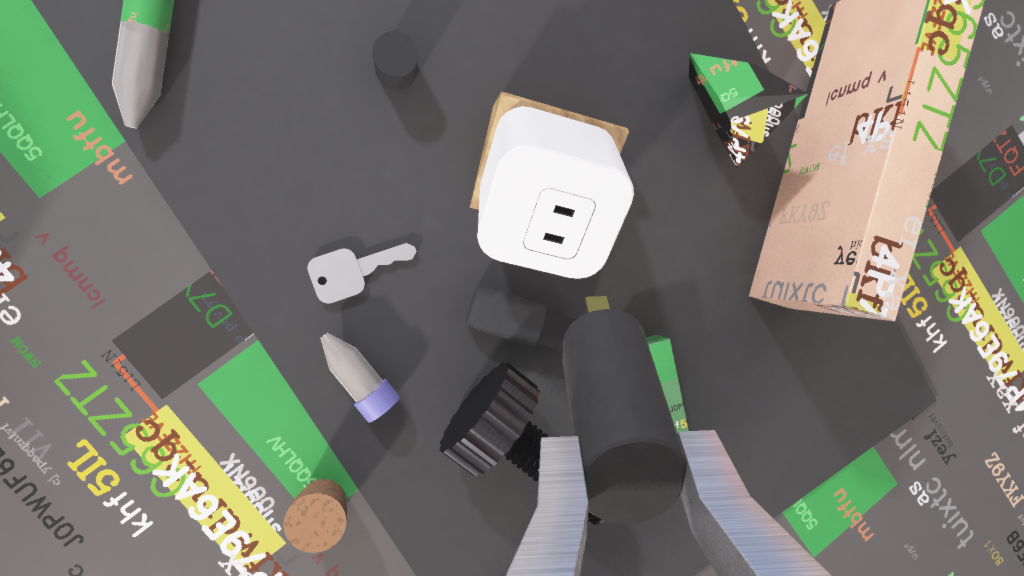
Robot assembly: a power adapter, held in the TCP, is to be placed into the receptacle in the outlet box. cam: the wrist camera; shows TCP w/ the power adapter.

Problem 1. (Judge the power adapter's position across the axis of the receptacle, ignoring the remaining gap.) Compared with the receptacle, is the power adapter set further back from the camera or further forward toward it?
Further forward
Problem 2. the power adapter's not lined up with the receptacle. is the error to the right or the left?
to the right
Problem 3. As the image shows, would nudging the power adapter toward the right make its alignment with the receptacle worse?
Yes
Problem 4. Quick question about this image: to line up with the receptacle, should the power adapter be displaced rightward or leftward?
It should be displaced leftward.
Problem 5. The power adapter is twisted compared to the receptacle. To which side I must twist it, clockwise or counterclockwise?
Clockwise
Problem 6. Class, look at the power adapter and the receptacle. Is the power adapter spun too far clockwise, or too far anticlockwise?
anticlockwise
